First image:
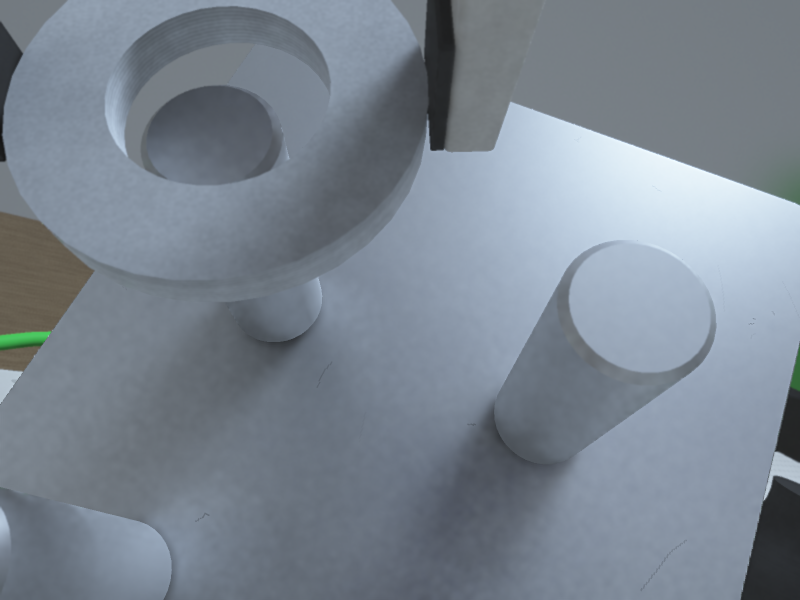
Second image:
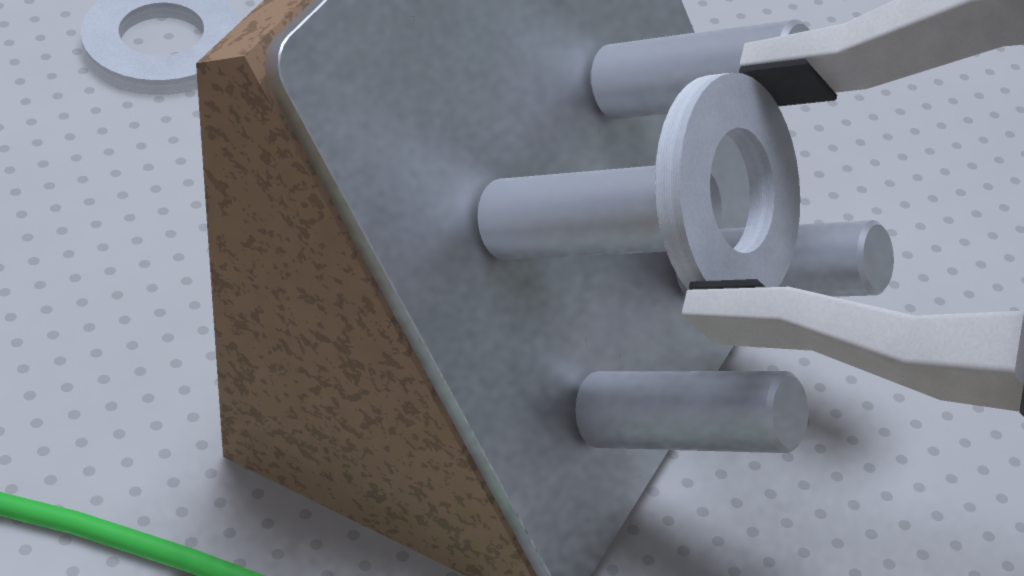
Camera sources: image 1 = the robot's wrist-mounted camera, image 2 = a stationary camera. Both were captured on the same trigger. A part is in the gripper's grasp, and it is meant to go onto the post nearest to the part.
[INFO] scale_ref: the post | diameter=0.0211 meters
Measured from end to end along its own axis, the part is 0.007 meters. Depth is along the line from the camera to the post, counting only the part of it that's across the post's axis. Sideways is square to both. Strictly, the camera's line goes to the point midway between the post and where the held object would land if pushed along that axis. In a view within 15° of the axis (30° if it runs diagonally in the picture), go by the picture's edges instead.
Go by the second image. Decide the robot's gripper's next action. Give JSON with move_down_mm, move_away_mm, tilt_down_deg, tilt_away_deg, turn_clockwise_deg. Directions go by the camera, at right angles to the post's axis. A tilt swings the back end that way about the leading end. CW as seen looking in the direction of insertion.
{"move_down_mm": 3.0, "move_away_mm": -2.5, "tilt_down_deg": 0, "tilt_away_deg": 0, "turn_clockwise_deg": 0}
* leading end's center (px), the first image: (230, 123)
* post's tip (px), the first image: (209, 135)
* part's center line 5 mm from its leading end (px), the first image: (221, 99)
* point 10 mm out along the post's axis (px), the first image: (190, 87)
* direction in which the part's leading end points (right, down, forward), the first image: [0.00, 0.38, 0.92]
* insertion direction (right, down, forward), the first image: [0.00, 0.39, 0.92]
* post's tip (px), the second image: (701, 205)
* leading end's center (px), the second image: (718, 192)
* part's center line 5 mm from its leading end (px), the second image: (736, 190)
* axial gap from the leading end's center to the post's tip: 3 mm
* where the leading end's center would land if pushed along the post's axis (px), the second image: (706, 192)
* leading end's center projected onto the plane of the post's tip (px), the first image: (235, 138)
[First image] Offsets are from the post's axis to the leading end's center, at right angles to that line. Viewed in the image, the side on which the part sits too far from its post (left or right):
Right
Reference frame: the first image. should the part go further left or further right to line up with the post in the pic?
further left
